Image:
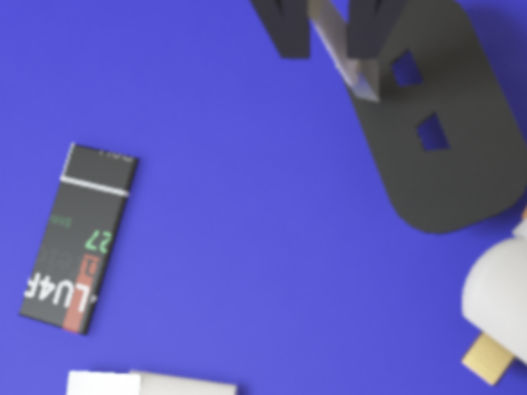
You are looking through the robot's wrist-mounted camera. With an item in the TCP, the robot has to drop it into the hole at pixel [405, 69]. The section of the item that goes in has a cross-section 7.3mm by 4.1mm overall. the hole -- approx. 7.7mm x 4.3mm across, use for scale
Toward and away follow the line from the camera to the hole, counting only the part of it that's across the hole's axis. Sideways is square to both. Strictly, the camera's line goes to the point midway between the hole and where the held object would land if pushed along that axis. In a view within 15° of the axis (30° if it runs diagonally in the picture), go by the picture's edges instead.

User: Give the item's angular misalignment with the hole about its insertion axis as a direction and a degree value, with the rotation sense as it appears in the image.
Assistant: clockwise 19 deg

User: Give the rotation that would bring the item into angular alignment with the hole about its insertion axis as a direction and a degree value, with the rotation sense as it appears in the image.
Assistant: anticlockwise 19 deg

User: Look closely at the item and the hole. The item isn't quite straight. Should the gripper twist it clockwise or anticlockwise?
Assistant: anticlockwise

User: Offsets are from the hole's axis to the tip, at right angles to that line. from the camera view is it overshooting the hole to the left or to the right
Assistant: to the left

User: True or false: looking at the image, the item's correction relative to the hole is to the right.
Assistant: True
